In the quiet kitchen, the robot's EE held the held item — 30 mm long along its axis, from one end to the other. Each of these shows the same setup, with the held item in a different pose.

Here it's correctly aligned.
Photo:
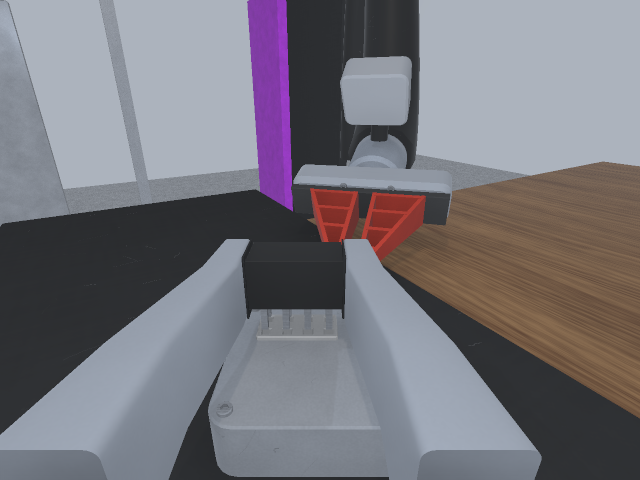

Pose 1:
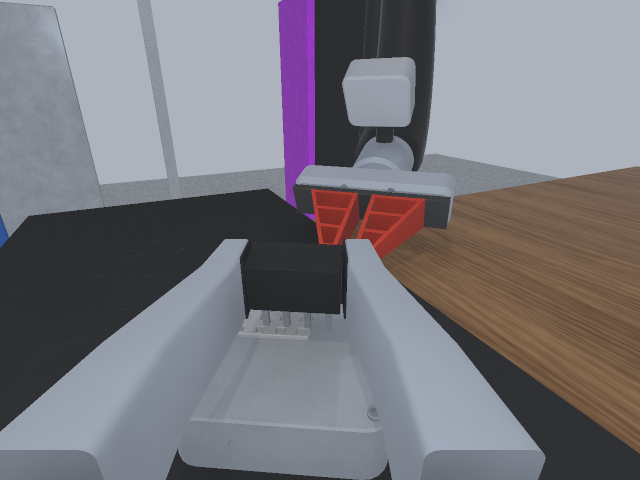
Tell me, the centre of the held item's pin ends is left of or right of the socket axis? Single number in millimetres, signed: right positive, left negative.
10.7
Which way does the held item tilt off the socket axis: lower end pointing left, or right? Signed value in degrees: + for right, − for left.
2
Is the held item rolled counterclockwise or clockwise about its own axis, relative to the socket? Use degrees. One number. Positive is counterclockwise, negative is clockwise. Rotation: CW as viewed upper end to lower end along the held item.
-1
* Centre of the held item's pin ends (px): (299,317)
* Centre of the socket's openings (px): (272,323)

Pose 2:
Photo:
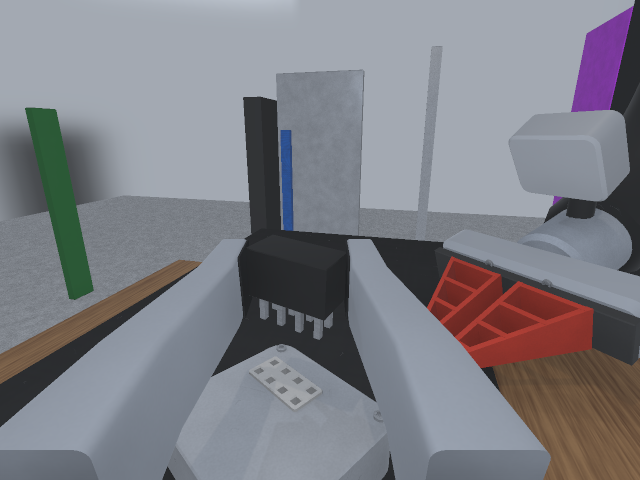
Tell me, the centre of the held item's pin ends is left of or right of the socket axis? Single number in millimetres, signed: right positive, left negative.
5.3
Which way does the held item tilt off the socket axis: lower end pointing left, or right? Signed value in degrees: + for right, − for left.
-2
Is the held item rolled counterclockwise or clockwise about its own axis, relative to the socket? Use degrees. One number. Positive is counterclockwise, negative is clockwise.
18
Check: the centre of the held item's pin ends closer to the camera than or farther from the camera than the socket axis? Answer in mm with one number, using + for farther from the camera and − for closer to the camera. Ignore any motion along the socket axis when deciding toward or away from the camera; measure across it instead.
0.1
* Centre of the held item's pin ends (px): (295,321)
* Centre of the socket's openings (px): (284,379)

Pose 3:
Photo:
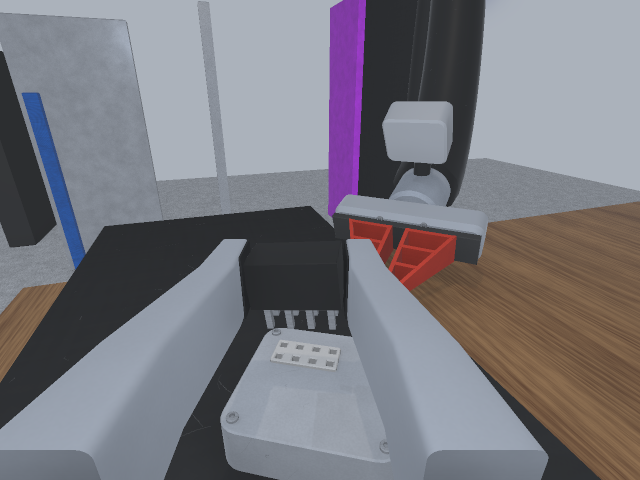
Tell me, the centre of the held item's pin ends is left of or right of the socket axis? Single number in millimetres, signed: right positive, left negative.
-0.8
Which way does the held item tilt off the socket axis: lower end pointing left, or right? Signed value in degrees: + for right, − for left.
6
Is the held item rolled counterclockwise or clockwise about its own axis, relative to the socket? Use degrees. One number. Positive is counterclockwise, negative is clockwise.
3
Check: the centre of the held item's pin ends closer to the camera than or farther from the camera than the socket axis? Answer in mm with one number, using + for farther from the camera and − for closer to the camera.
-15.4
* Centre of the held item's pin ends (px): (303,320)
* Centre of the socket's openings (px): (306,353)

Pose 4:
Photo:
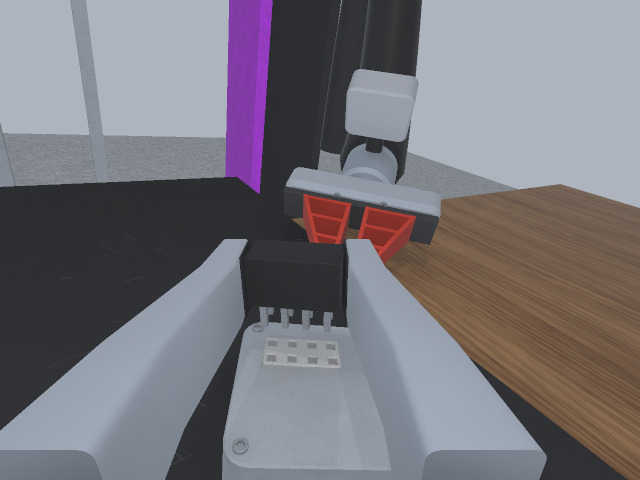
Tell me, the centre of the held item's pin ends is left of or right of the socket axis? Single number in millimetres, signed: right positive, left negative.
-3.5
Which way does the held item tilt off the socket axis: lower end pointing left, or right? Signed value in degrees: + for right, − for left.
8
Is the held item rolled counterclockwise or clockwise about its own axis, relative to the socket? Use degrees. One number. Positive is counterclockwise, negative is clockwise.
-12
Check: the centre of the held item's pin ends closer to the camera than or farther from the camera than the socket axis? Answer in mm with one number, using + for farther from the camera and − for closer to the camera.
2.1
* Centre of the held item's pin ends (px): (297,321)
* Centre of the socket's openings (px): (302,351)

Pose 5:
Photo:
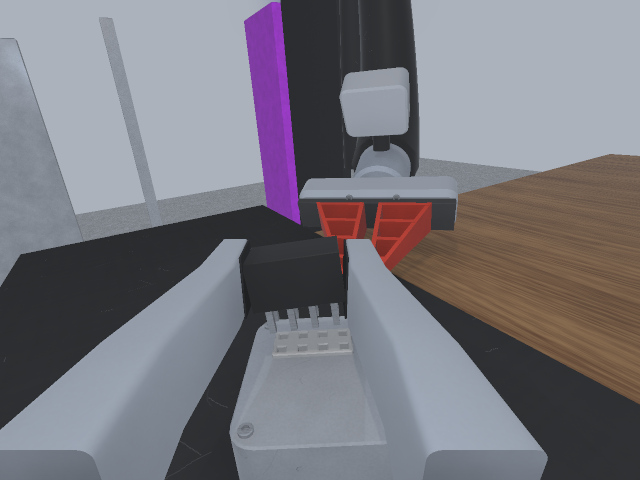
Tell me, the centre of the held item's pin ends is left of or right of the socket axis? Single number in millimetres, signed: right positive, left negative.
-2.1
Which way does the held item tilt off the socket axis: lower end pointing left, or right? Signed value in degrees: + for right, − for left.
5
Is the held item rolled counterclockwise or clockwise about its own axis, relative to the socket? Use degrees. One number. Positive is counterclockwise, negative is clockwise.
0
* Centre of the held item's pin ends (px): (305,321)
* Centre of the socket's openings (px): (312,340)

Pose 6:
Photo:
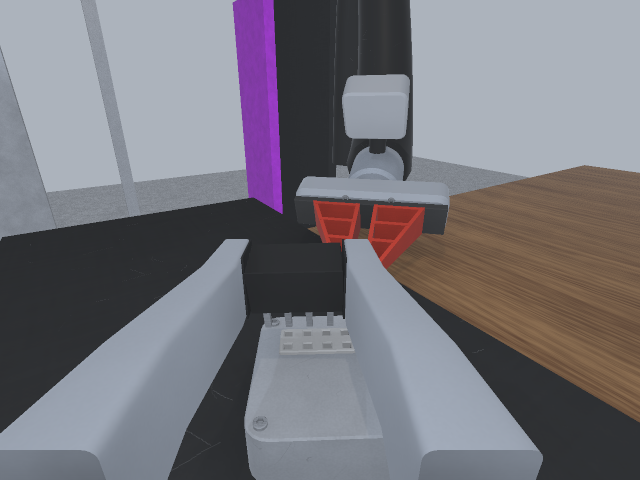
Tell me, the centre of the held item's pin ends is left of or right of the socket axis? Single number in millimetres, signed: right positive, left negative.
-6.9
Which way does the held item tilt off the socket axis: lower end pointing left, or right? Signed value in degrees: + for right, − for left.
2
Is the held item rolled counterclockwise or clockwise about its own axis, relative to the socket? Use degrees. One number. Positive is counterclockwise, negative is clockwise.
-2
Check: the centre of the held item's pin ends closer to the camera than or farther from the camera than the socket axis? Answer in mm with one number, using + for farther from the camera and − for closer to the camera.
-0.5
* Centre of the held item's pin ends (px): (300,316)
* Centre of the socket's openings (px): (317,338)

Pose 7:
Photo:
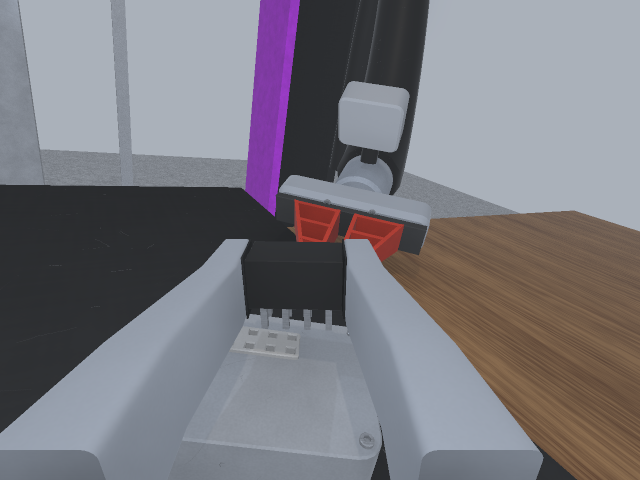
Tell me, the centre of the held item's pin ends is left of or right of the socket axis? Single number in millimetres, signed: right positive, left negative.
13.1
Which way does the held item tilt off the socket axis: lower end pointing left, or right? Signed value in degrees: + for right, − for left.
9
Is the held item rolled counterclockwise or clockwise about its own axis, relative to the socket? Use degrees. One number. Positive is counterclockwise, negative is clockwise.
-2
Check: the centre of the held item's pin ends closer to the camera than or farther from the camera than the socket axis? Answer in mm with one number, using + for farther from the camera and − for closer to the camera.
-0.4
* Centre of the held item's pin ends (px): (297,321)
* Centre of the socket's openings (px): (261,339)
